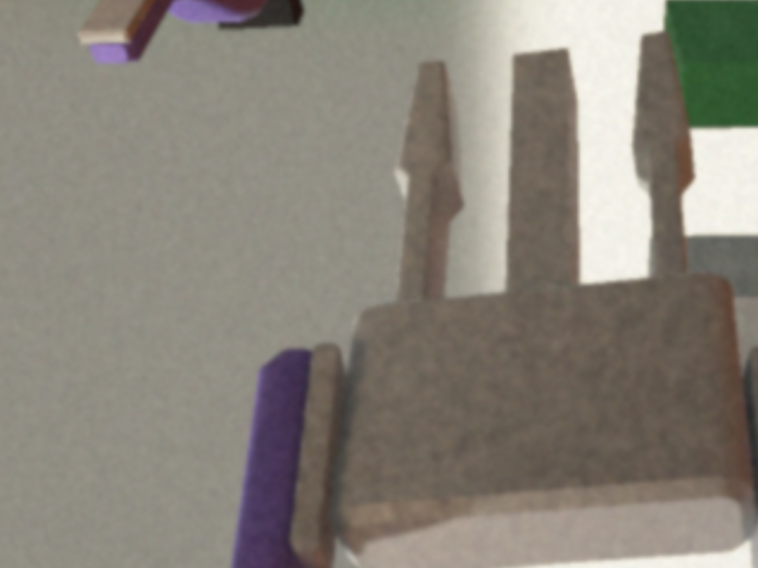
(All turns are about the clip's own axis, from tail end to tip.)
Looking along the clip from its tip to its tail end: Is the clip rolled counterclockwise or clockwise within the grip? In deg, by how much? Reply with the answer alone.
9.6° clockwise
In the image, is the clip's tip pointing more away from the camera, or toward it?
Away
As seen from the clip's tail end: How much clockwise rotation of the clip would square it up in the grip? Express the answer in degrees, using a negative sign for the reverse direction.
9.6
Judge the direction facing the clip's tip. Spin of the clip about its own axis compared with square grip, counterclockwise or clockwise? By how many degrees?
9.6° clockwise
